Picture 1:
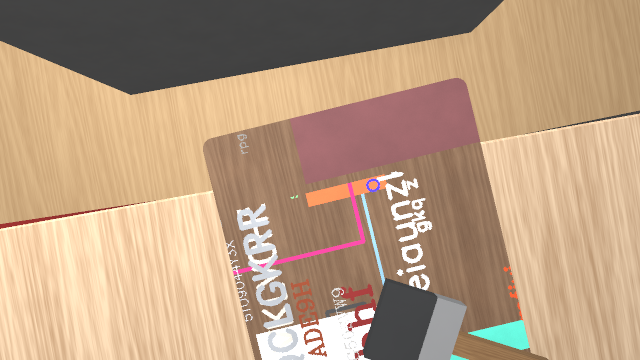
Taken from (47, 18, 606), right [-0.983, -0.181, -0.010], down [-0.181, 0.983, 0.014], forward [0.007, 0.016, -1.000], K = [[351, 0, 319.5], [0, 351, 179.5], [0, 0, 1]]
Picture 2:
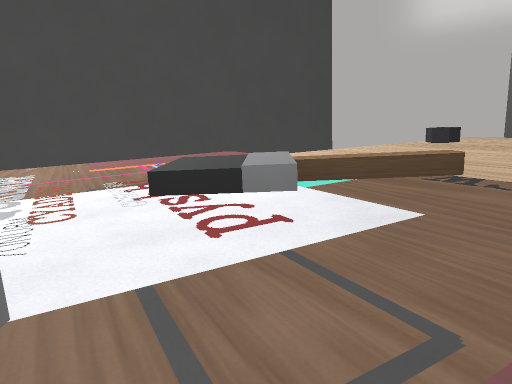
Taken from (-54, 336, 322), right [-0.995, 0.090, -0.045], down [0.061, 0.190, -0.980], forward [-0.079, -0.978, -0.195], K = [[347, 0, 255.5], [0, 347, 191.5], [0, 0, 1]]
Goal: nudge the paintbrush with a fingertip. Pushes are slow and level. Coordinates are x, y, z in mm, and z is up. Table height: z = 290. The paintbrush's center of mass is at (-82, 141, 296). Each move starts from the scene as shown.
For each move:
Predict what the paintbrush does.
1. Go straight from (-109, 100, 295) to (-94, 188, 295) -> It slides, and turns clockwise by about 45° (seen from above).
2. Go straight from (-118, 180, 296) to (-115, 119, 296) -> It slides, and turns counterclockwise by about 30° (seen from above).
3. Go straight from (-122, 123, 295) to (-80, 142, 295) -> It slides along with almost no turn.
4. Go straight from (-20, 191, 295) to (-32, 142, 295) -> It slides, and turns clockwise by about 15° (seen from above).
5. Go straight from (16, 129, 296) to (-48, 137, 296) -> It slides along with almost no turn.
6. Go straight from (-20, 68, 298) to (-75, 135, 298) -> It slides, and turns counterclockwise by about 15° (seen from above).
